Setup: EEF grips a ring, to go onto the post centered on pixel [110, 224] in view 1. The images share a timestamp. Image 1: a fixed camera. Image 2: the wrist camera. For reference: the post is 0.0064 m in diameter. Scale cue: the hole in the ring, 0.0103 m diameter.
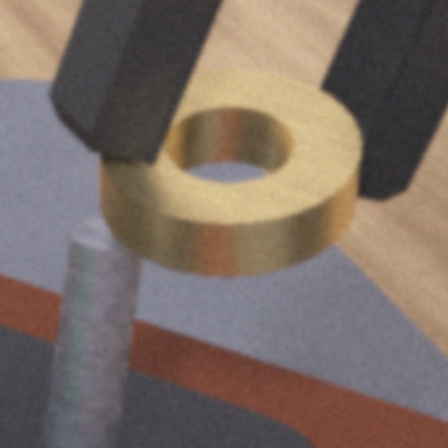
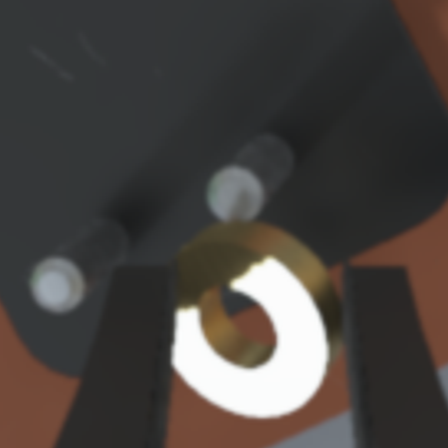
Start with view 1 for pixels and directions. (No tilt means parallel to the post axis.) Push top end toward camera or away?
away
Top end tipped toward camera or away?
toward
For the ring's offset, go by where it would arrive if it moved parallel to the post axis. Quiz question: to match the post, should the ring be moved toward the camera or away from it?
Away from it
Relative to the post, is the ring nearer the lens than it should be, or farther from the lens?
Nearer
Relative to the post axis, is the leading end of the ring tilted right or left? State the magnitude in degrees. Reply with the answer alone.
right, 6 degrees
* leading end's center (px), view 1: (227, 200)
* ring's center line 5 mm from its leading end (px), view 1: (229, 149)
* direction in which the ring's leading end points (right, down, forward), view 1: [0.10, 0.70, 0.71]
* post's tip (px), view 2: (232, 198)
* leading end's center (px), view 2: (260, 303)
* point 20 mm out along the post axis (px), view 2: (191, 243)
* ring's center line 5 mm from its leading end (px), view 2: (239, 326)
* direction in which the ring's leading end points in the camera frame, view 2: [0.45, -0.29, 0.85]
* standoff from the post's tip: 5 mm
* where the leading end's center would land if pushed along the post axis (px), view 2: (269, 290)
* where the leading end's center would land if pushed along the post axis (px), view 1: (217, 262)
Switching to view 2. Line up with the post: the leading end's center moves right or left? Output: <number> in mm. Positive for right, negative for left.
-4
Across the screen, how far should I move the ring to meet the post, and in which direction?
4 mm to the left
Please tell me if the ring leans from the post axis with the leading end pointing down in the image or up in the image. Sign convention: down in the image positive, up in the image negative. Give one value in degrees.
-13
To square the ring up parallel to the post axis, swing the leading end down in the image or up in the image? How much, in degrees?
down, 13 degrees
